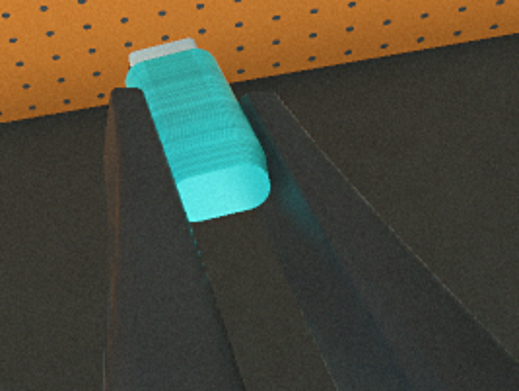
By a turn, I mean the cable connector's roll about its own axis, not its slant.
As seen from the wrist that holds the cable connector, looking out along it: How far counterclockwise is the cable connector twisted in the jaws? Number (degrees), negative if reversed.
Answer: 18.1
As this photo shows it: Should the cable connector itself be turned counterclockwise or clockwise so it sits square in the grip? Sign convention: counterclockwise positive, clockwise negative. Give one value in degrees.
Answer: -18.1
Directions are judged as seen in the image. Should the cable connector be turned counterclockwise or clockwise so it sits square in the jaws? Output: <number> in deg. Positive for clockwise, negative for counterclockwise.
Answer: 18.1
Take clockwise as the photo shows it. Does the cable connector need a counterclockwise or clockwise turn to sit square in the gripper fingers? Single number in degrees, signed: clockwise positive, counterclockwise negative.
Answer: 18.1
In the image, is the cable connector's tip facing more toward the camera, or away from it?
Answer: Away
